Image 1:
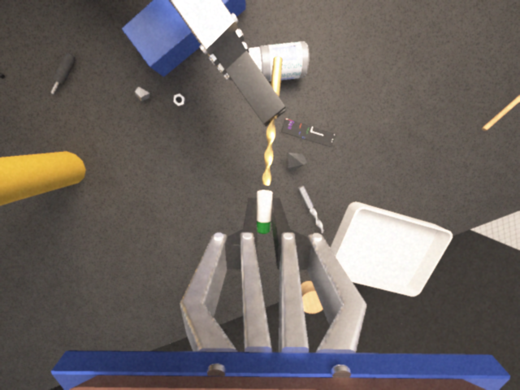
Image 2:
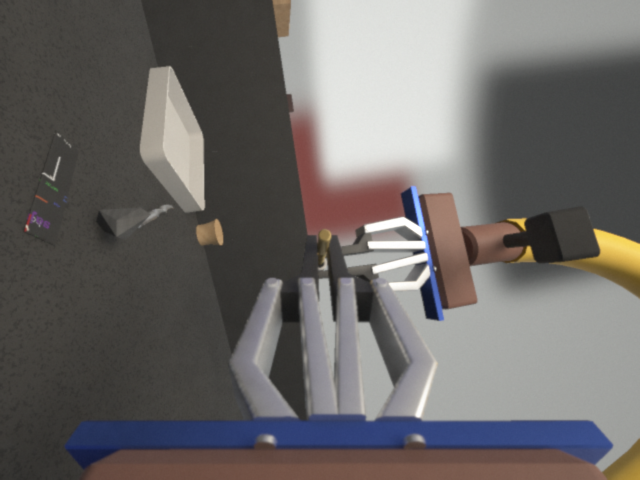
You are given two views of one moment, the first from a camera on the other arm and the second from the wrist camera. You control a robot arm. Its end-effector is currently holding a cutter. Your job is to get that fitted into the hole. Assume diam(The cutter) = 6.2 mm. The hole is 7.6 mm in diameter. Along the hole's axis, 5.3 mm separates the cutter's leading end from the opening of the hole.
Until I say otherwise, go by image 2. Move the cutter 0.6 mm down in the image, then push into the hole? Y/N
No. Swing the cutter's back end 3° down in the image, pivoting on its leading end. Then make that move, and slide it straight in.
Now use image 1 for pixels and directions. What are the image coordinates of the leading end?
(266, 184)
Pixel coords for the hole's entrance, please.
(264, 191)
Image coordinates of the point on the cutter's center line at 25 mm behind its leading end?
(269, 148)
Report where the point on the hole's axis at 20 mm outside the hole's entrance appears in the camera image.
(266, 163)
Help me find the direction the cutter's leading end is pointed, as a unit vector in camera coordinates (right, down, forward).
[-0.08, 0.97, 0.22]
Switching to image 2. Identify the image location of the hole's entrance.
(319, 263)
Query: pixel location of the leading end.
(319, 261)
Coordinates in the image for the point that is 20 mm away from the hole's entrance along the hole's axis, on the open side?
(320, 260)
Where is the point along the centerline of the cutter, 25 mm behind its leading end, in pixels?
(320, 256)
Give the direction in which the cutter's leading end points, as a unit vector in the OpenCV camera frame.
[0.00, 0.24, 0.97]
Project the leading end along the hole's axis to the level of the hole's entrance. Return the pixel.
(319, 262)
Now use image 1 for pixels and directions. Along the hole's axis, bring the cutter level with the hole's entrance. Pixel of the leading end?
(265, 191)
